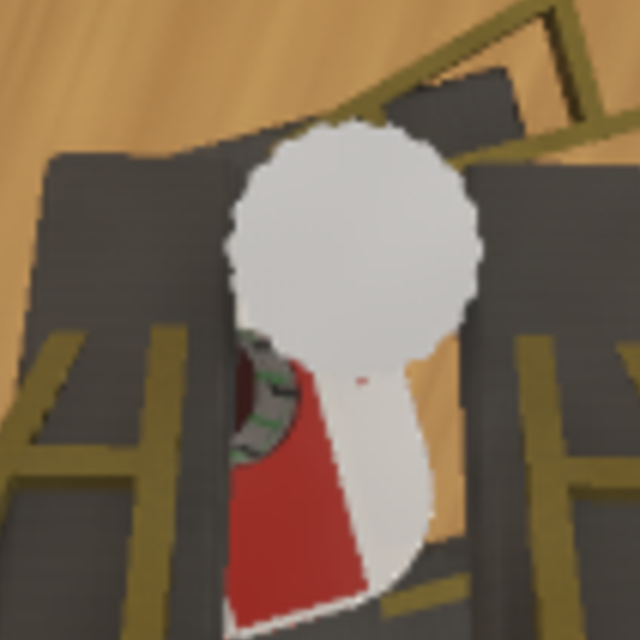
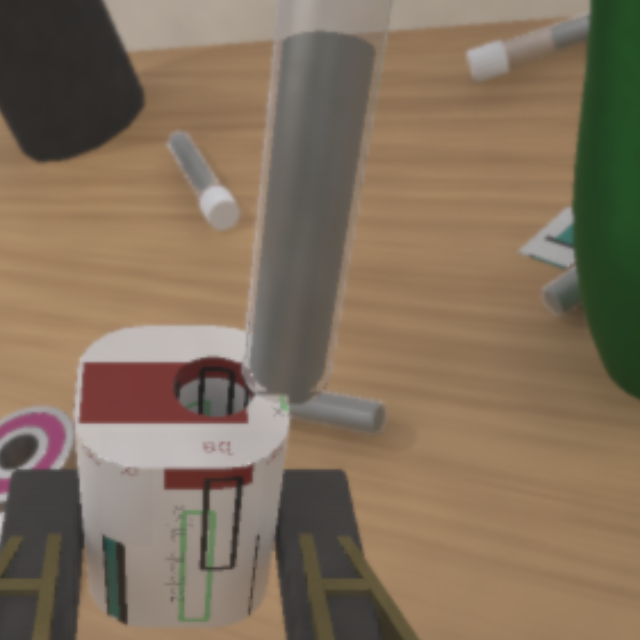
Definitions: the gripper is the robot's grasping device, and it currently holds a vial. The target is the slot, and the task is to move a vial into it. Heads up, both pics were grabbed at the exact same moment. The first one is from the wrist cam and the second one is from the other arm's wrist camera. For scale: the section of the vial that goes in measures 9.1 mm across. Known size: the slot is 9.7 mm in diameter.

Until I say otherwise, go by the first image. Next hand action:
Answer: Tilt the vial's rear end 7° right, pivoting on its tip. Shift the vial 6.0 mm left and 8.5 mm toward the bottom of the picture. Then guide it straight in.
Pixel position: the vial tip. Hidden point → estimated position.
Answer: (334, 270)
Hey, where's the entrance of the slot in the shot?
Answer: (232, 396)
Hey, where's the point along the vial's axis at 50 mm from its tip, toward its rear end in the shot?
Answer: (349, 255)
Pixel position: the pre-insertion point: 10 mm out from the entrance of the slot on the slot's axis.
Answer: (247, 400)
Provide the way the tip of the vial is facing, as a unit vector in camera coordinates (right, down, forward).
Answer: [-0.01, 0.15, 0.99]
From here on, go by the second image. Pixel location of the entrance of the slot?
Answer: (214, 385)
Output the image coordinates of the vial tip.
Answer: (285, 379)
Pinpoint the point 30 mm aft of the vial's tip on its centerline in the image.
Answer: (321, 106)
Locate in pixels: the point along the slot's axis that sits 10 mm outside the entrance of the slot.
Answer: (217, 321)
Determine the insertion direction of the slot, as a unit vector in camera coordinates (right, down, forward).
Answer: [0.00, 0.72, 0.70]
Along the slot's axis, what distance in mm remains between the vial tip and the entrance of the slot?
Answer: 9.1 mm
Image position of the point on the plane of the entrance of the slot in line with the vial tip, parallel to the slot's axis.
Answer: (277, 437)
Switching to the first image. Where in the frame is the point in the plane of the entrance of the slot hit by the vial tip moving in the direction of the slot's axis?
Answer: (316, 273)
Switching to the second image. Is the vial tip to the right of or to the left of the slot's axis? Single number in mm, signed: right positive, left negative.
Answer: 7.6
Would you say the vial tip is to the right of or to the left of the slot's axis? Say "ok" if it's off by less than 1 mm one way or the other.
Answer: right
